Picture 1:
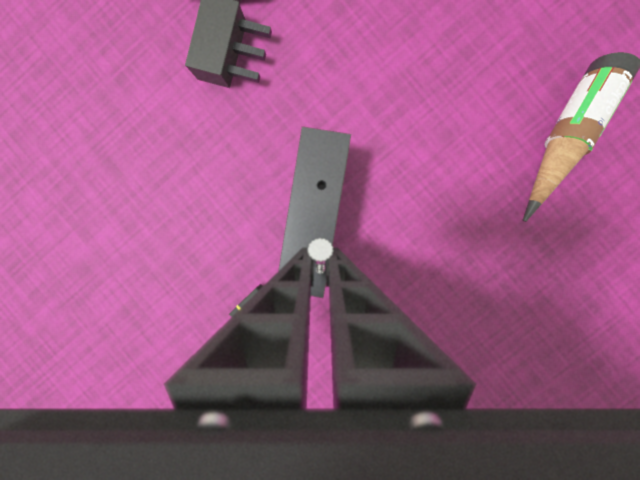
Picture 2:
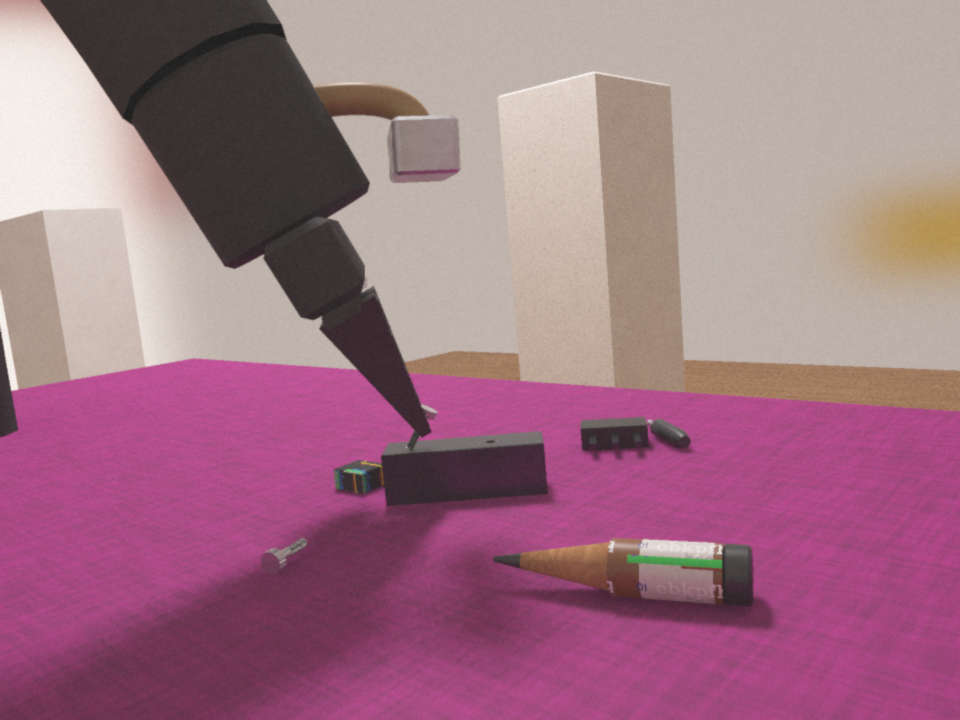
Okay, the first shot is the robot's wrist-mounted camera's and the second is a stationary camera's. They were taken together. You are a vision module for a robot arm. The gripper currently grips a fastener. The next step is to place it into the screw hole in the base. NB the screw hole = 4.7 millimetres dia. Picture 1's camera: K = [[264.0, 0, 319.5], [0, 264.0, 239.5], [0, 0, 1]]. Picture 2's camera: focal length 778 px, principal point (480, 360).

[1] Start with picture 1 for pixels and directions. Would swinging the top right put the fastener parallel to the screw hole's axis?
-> No
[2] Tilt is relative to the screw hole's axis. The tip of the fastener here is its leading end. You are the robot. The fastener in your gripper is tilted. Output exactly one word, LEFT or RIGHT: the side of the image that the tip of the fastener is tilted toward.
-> LEFT
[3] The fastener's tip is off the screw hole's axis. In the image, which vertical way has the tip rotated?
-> Down
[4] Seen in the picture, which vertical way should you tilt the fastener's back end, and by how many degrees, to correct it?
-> Down, 30°
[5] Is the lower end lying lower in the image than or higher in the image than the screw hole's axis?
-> Lower
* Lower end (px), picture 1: (320, 269)
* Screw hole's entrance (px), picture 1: (321, 185)
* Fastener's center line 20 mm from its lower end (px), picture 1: (320, 251)
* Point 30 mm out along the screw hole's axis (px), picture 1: (318, 170)
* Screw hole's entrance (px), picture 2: (490, 441)
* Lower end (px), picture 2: (409, 449)
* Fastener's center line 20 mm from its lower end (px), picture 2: (426, 411)
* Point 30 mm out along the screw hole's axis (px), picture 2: (485, 380)
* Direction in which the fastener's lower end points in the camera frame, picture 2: [-0.42, 0.90, 0.10]
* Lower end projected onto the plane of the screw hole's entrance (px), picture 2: (409, 451)
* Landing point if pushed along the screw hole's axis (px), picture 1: (320, 269)
